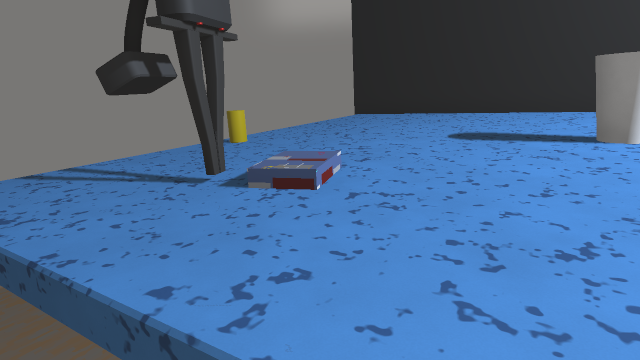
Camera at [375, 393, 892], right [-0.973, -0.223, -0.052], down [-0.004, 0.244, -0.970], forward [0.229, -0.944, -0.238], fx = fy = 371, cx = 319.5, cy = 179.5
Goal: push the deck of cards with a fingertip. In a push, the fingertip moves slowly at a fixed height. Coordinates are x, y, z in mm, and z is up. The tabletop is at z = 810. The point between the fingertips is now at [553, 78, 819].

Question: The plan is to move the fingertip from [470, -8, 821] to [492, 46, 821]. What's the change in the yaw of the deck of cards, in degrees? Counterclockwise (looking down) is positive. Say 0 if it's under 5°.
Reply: 17
